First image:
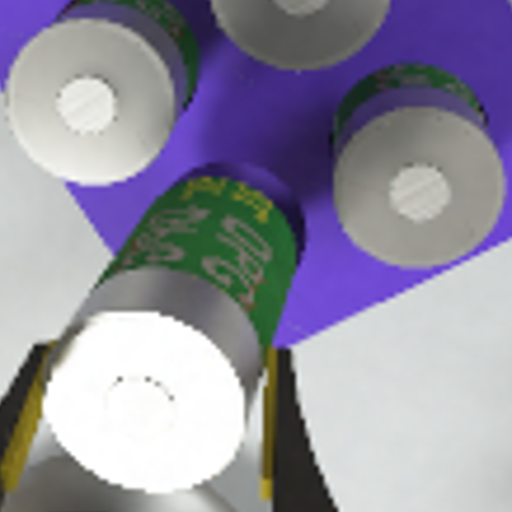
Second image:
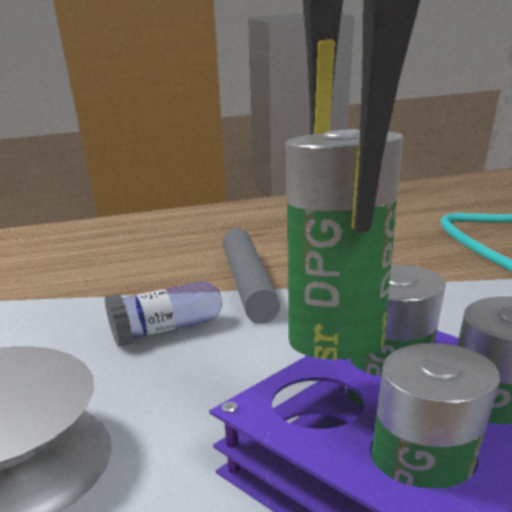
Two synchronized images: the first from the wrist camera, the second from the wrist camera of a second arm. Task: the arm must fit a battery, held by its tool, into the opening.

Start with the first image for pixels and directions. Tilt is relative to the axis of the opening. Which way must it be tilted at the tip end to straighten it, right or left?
left
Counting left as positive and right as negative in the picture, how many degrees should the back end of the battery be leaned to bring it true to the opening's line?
-5°
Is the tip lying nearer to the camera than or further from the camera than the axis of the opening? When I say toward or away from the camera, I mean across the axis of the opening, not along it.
Nearer
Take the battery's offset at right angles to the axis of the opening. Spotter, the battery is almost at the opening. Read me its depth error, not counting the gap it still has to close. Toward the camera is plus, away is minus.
+5.5 mm
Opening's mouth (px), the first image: (229, 233)
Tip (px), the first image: (216, 252)
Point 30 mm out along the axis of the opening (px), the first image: (215, 290)
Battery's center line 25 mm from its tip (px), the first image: (189, 305)
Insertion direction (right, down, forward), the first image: [0.03, -0.42, 0.91]
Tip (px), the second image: (336, 340)
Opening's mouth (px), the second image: (318, 401)
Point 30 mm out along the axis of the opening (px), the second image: (321, 327)
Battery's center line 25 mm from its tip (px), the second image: (338, 266)
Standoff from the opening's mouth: 24.0 mm
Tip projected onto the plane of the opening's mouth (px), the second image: (332, 398)
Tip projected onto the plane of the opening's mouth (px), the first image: (227, 210)
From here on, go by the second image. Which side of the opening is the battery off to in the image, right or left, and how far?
Right, 5.2 mm
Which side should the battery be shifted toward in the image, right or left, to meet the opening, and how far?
Left, 5.2 mm
